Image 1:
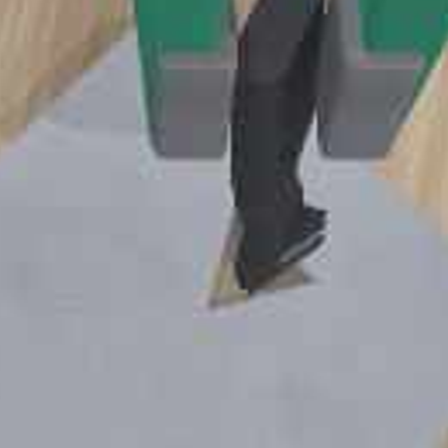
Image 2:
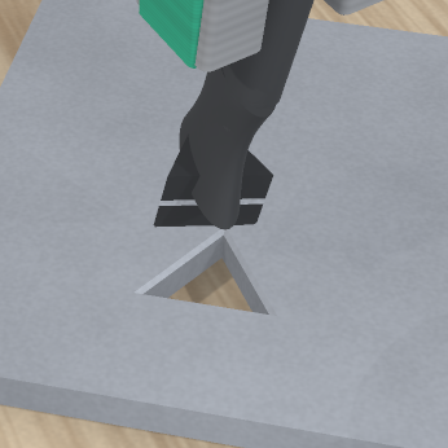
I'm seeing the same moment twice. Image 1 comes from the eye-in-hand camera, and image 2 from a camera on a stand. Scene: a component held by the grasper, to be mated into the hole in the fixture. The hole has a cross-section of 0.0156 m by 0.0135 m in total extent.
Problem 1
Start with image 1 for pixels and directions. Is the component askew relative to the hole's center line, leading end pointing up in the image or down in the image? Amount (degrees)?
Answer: Down, 14 degrees

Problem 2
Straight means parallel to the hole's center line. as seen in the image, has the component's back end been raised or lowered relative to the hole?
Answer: it's been raised.

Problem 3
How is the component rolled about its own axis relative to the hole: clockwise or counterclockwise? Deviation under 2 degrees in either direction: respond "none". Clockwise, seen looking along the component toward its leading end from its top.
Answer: Counterclockwise

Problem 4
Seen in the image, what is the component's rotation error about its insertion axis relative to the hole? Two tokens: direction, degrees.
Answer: anticlockwise 23
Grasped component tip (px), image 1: (268, 254)
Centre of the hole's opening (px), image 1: (252, 265)
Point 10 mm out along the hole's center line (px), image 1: (254, 246)
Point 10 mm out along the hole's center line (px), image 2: (216, 213)
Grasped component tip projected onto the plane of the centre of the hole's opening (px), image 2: (194, 275)

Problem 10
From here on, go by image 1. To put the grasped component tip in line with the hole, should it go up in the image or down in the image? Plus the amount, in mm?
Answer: Up, 1.4 mm

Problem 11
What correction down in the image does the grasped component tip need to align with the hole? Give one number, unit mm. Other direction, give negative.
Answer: -1.4
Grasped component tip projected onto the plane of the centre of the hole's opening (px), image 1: (264, 274)
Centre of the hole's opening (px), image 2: (212, 277)

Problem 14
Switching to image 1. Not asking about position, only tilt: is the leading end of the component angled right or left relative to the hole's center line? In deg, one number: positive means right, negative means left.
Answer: 1
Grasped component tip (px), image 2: (198, 203)
